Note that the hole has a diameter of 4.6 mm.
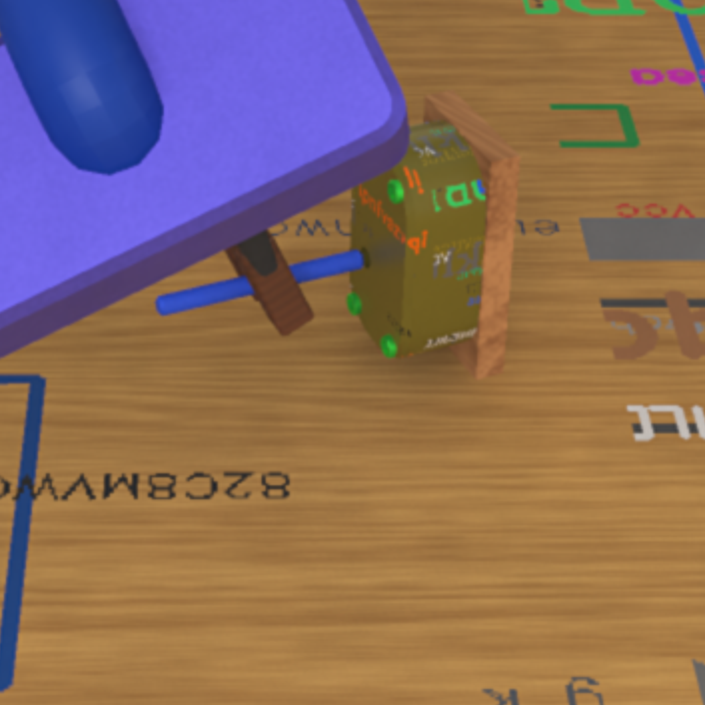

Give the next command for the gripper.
It's lined up and straight, so guide it straight in.
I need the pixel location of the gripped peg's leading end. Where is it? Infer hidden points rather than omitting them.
[360, 258]
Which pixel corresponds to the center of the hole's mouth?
[365, 257]
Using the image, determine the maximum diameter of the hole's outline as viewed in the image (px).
22 px
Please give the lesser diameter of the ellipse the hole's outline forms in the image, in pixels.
8 px
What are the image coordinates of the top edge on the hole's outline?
[362, 246]
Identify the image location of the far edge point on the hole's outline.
[361, 258]
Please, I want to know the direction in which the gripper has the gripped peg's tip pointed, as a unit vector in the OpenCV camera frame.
[0.91, -0.19, 0.37]
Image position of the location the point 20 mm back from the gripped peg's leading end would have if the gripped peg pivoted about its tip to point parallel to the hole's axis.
[271, 279]
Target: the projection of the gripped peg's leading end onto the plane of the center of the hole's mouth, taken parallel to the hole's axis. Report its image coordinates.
[365, 257]
